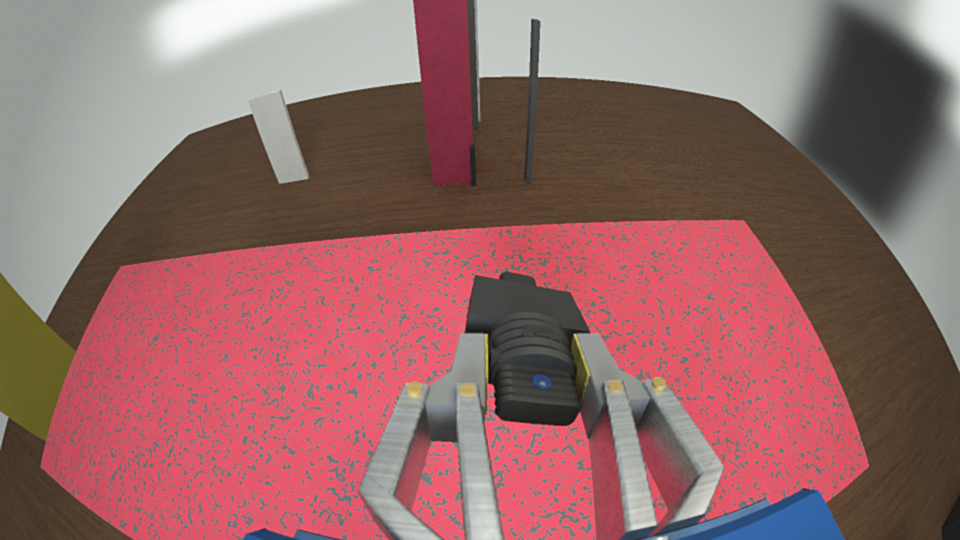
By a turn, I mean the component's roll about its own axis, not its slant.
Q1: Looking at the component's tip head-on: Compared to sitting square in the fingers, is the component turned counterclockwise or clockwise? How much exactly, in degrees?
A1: Counterclockwise, 10.7°
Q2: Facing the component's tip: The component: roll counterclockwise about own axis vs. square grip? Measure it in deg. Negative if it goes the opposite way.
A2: 10.7
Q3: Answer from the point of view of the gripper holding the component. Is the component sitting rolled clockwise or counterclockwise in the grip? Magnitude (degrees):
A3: Clockwise, 10.7°
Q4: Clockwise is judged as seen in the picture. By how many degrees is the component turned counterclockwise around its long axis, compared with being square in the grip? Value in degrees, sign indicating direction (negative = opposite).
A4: -10.7
